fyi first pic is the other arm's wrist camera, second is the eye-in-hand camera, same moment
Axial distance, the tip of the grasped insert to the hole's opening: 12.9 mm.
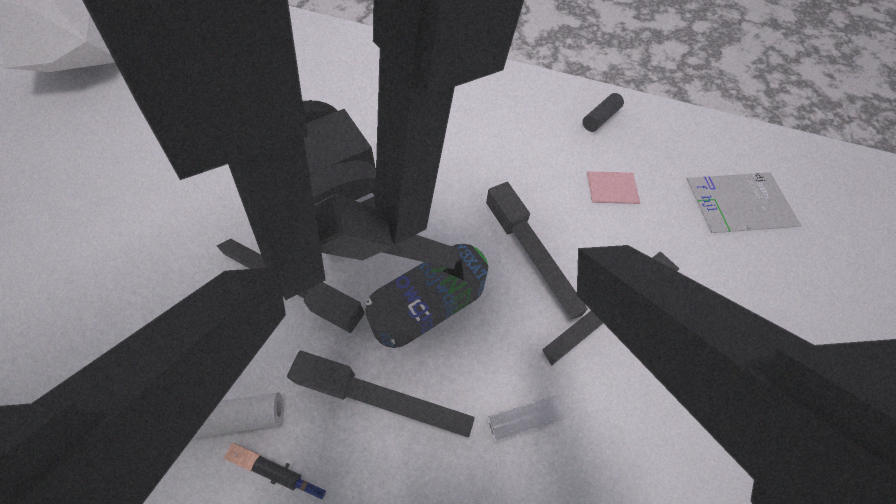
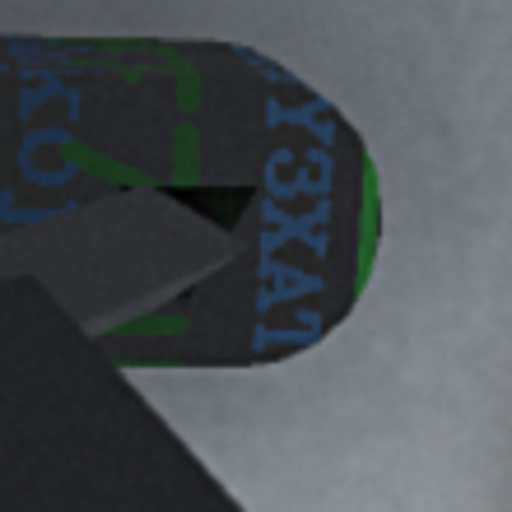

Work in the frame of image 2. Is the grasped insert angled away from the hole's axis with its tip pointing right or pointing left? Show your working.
Tip at [185, 245]
10 mm back along its center line: [129, 269]
If it were straight, that would be at [206, 277]
The difference has a component of 74.2 px left
At about 13.24 px/mm, that's 74.2 / 13.24 = 5.6 mm
Its tail end leans asin(5.6 / 10) = 34° that way, so its tip points right
Final answer: Right

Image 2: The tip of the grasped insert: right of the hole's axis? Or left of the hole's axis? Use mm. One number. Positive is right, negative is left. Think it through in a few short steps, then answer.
Tip at [185, 245], hole at [187, 227]
Gap along the axis ≈ 12.9 mm
Pushed straight in, it lands at [162, 209]
Its miss has a component of 26.0 px left
Scale that way ≈ 11.62 px/mm
Offset = 26.0 / 11.62 = 2.2 mm
Final answer: -2.2

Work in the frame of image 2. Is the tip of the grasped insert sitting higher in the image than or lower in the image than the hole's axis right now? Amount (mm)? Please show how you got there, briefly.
Tip at [185, 245], hole at [187, 227]
Gap along the axis ≈ 12.9 mm
Pushed straight in, it lands at [162, 209]
Its miss has a component of 16.8 px up in the image
Scale that way ≈ 11.62 px/mm
Offset = 16.8 / 11.62 = 1.4 mm
Final answer: 1.4 mm higher

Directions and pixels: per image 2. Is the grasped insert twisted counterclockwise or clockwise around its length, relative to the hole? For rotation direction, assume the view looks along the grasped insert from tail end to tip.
Clockwise

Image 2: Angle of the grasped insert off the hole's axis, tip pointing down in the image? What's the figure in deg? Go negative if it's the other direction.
0

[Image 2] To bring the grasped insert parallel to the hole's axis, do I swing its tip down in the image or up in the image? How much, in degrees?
0 deg
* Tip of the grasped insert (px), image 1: [451, 257]
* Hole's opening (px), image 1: [455, 270]
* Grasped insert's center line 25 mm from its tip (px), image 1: [425, 250]
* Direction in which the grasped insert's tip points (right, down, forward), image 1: [0.45, 0.14, 0.88]
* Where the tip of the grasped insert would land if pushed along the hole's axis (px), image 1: [450, 270]
